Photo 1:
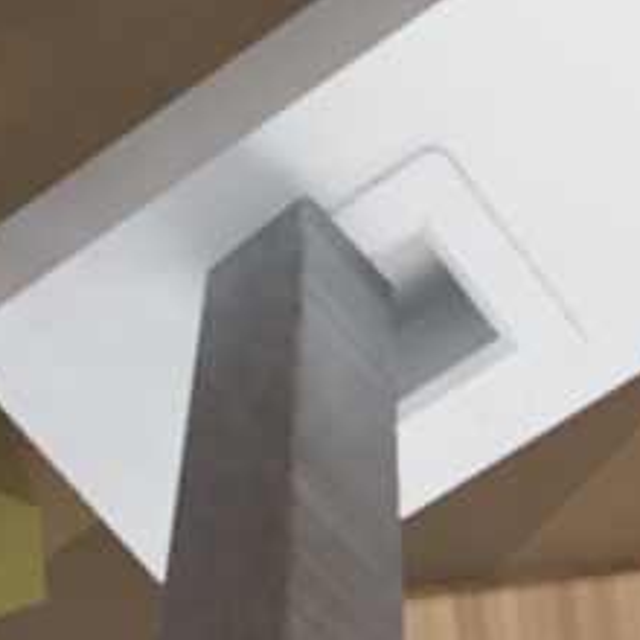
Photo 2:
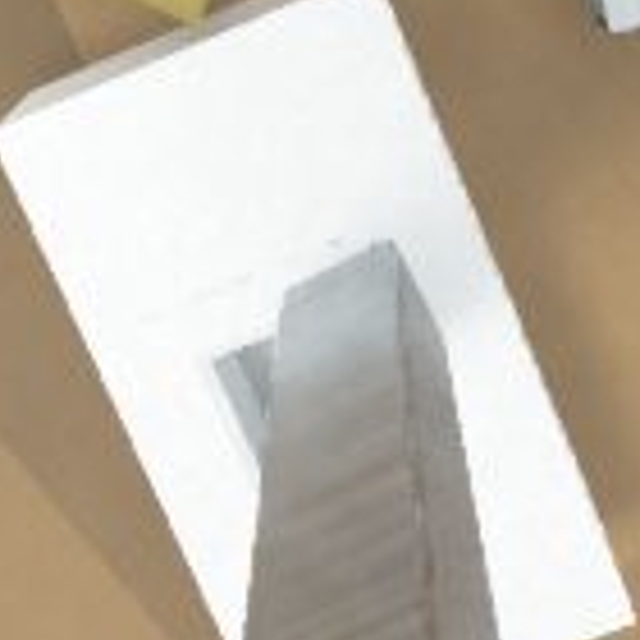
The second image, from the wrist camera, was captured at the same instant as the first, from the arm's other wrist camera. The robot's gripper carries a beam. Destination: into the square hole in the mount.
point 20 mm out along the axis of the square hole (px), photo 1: (406, 414)
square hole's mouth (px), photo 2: (295, 397)
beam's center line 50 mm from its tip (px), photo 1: (287, 517)
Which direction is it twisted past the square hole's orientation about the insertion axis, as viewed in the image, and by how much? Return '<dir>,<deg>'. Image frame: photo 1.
counterclockwise,4.3
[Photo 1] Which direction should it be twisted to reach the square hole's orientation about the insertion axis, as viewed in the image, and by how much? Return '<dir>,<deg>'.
clockwise,4.3
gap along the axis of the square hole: 0.1 mm
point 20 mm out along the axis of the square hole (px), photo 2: (291, 454)
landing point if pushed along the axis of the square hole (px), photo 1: (299, 281)
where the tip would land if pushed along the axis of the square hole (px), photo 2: (363, 319)
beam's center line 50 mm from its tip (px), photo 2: (369, 465)
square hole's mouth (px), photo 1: (403, 329)
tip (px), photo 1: (299, 282)
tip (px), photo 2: (363, 319)
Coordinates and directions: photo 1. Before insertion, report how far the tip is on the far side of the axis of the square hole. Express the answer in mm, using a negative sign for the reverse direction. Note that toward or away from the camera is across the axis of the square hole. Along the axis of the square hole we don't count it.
-5.7
